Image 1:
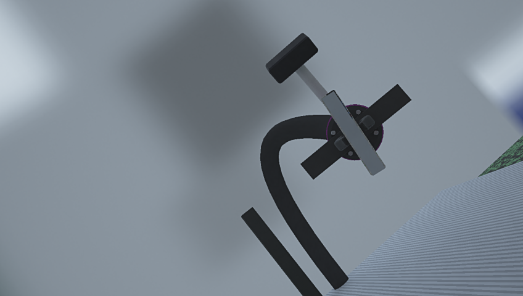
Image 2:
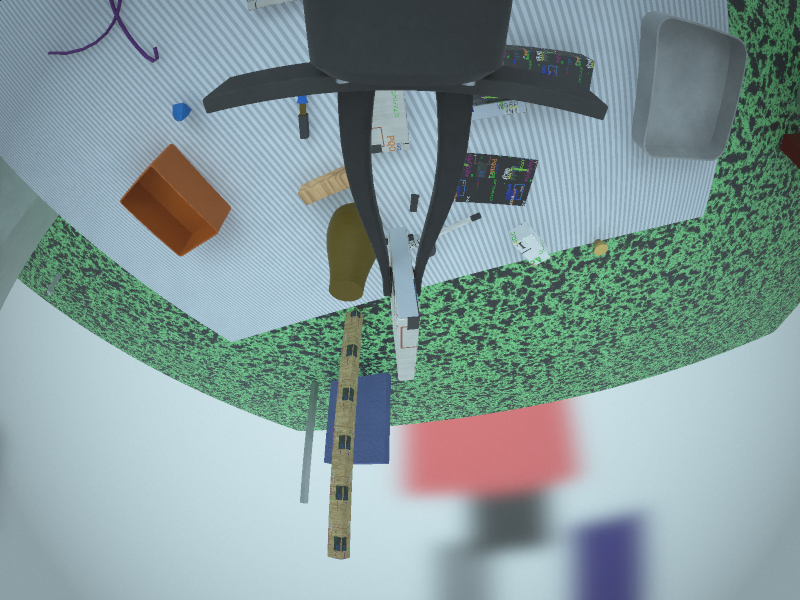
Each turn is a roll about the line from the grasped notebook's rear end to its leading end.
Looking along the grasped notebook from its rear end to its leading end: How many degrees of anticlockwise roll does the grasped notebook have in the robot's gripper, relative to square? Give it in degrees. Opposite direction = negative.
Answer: 7
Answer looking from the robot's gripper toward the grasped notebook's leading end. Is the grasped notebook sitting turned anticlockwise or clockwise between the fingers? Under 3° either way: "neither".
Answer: Anticlockwise
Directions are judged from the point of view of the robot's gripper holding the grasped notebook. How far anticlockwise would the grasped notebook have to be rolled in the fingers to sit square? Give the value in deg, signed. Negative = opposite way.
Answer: -7
